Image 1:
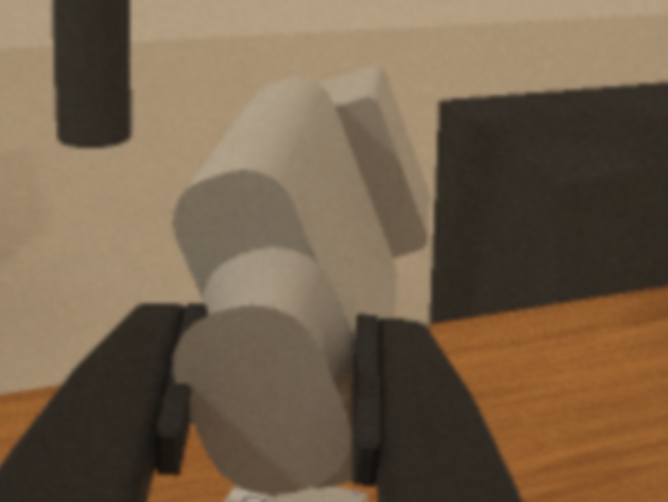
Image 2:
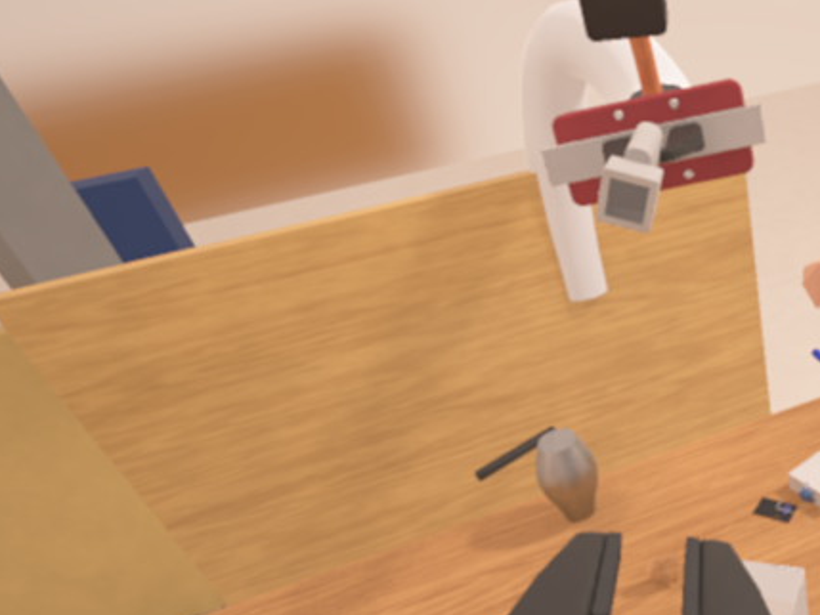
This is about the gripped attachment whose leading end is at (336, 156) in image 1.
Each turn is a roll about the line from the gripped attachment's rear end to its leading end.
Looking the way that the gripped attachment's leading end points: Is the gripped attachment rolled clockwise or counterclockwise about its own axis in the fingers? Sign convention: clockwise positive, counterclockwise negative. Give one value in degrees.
-25
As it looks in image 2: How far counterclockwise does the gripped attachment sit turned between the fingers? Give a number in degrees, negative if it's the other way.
-25
